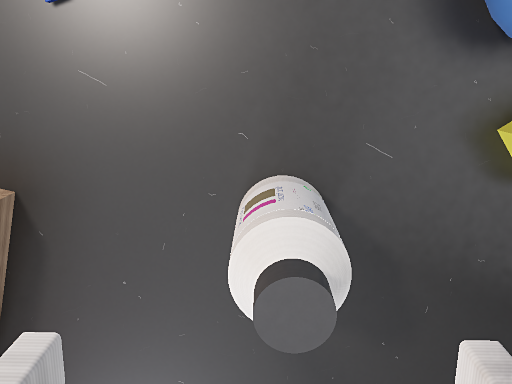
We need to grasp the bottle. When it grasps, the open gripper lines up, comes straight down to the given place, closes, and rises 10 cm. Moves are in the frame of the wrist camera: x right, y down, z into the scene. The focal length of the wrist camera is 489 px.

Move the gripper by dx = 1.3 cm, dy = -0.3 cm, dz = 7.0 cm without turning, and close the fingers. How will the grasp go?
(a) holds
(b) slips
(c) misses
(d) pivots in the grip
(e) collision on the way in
a

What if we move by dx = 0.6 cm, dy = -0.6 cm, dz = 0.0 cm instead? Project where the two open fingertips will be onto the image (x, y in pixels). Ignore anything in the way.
[87, 333] and [479, 341]
